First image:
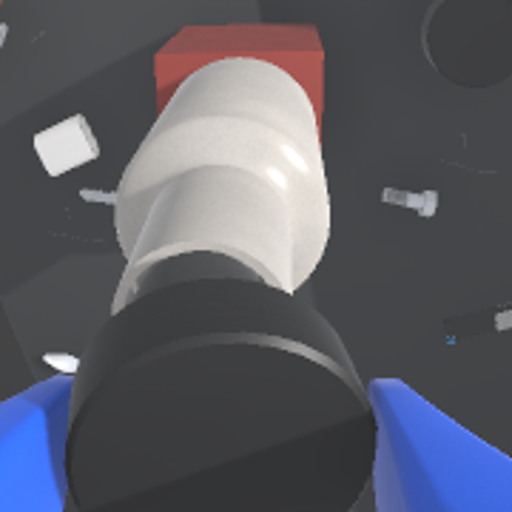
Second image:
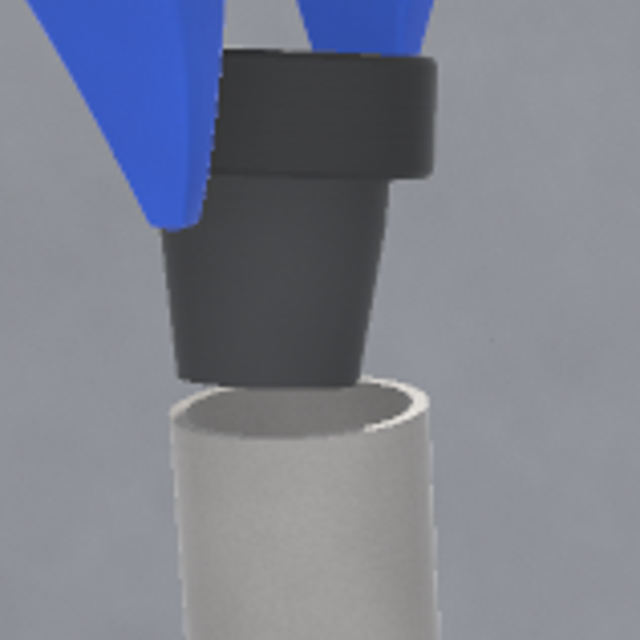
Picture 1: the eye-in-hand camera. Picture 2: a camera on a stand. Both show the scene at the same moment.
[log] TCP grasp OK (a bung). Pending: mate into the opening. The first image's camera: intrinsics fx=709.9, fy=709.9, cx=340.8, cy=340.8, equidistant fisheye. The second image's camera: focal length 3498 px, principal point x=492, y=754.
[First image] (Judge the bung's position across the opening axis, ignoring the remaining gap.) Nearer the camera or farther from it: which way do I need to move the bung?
Farther from it.

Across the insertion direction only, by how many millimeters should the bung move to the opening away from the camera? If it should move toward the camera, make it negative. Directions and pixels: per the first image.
+5 mm

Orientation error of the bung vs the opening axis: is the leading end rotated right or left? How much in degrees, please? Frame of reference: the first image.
left, 9 degrees

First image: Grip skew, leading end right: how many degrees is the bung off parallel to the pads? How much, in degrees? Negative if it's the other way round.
-11

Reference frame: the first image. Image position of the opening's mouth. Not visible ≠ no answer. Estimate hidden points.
x=201, y=325

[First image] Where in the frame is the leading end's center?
x=199, y=311

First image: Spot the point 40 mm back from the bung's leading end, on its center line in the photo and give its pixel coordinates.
x=220, y=446

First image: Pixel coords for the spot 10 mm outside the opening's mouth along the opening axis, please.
x=196, y=352

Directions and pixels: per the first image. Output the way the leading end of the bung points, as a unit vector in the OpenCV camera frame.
[-0.24, -0.53, 0.81]

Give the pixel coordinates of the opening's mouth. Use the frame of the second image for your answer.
x=298, y=406

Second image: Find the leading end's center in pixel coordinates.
x=267, y=380

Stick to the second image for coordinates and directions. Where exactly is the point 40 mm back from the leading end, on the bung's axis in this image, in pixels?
x=276, y=93

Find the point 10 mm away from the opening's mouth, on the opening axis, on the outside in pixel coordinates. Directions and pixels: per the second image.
x=294, y=337

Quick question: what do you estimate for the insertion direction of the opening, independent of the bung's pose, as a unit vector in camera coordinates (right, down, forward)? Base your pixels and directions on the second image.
[0.04, 0.94, 0.34]

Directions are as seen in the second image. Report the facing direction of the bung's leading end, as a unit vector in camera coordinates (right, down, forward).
[-0.04, 0.98, 0.20]

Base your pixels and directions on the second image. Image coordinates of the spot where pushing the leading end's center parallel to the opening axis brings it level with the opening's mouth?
x=269, y=403

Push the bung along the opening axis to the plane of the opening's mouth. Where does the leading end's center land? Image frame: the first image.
x=201, y=302

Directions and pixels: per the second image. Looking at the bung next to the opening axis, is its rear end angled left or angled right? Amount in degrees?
right, 5 degrees

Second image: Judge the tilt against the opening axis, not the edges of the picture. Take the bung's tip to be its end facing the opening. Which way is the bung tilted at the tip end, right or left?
Left
